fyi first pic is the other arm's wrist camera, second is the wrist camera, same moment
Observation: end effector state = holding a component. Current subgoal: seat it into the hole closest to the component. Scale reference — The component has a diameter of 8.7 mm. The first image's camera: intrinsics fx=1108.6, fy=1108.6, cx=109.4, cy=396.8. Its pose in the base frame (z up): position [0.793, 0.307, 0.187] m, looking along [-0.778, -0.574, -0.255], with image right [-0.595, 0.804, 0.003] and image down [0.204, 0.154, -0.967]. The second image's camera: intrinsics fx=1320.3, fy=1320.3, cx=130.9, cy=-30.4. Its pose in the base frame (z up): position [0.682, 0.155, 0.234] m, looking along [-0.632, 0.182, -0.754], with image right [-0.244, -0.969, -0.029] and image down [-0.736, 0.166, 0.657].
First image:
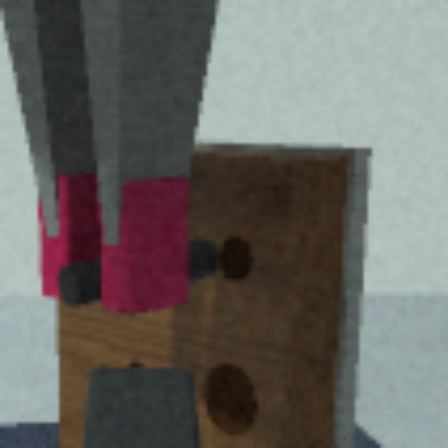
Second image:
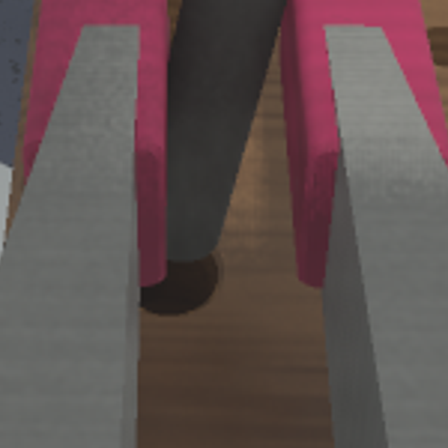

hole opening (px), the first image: [234, 258]
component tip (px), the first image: [207, 257]
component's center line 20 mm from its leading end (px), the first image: [130, 273]
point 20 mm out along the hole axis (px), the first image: [169, 266]
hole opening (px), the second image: [168, 269]
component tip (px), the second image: [176, 227]
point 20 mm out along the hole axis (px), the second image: [171, 137]
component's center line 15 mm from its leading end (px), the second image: [205, 112]
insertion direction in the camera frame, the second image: [0.01, 0.75, 0.66]
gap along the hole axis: 8.0 mm
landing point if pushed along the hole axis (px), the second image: [174, 277]
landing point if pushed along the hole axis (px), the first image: [232, 254]

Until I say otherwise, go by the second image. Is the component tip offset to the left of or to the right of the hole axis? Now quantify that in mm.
0.6 mm right

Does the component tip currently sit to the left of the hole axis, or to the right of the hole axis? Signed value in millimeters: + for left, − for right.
-0.6

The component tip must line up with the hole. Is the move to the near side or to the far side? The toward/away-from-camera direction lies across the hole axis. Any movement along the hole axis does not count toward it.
far side

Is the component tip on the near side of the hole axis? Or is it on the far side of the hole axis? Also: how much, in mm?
0.9 mm to the near side

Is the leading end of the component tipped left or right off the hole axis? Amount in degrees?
9.2° left

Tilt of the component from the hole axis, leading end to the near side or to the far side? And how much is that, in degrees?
6.4° to the near side

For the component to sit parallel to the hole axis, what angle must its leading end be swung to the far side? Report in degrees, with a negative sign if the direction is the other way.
6.4

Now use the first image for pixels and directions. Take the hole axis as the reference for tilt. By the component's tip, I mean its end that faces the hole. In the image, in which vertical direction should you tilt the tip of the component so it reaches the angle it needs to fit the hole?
Down

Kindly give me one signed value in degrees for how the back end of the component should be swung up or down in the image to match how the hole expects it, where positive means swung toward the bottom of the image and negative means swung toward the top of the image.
-4.3°
